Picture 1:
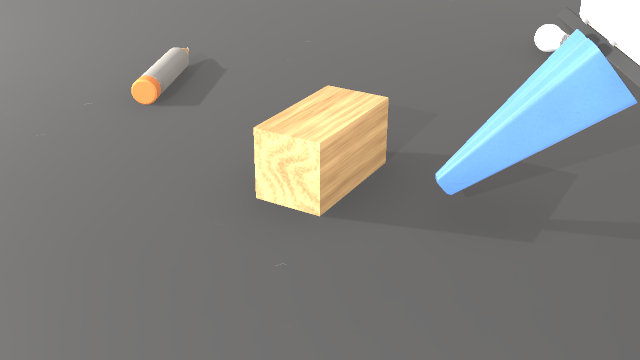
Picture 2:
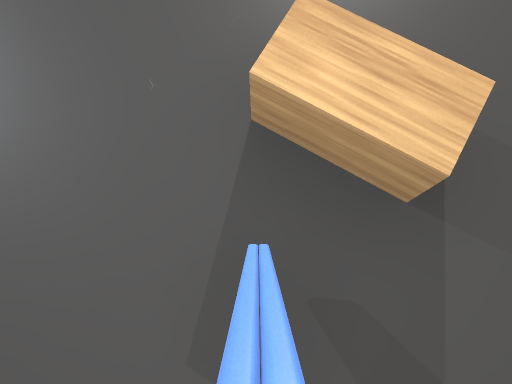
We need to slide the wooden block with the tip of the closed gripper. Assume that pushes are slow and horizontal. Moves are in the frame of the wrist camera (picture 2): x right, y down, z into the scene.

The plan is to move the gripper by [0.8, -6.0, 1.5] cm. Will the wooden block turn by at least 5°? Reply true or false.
true
